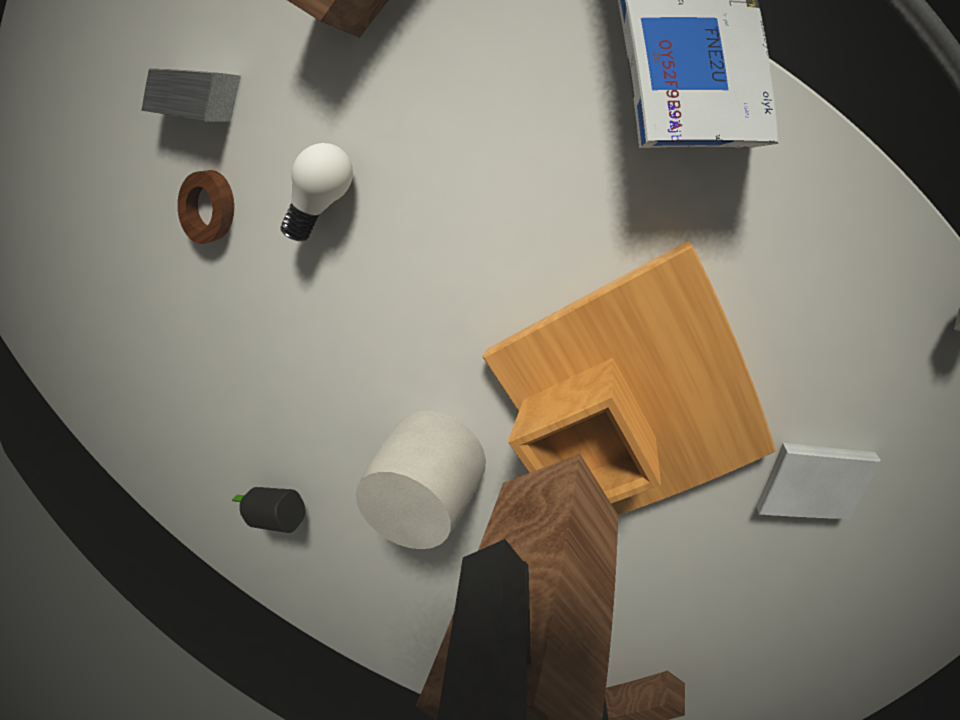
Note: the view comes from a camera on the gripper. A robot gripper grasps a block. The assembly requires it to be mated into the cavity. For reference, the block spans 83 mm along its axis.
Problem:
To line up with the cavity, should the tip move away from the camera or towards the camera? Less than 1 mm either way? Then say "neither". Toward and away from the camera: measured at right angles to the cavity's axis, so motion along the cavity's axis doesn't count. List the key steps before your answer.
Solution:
Tip at [561, 499], cavity at [585, 465]
Gap along the axis ≈ 10.6 mm
Pushed straight in, it lands at [564, 480]
Its miss has a component of 18.1 px away from the camera
Scale that way ≈ 2.23 px/mm
Offset = 18.1 / 2.23 = 8.1 mm
Final answer: towards
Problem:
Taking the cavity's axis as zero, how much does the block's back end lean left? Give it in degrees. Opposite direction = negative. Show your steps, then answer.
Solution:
Tip at [561, 499]
50 mm back along its center line: [536, 620]
If it were straight, that would be at [536, 620]
The difference has a component of 0.0 px right
At about 3.87 px/mm, that's 0.0 / 3.87 = 0.0 mm
Its back end leans asin(0.0 / 50) = 0° that way
Final answer: 0
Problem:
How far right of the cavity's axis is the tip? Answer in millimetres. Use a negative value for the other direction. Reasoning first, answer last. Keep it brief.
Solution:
Tip at [561, 499], cavity at [585, 465]
Gap along the axis ≈ 10.6 mm
Pushed straight in, it lands at [564, 480]
Its miss has a component of 18.4 px left
Scale that way ≈ 2.81 px/mm
Offset = 18.4 / 2.81 = 6.5 mm
Final answer: -6.5
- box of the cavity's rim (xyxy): [526, 414, 642, 507]
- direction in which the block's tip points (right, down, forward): [0.25, -0.39, 0.89]
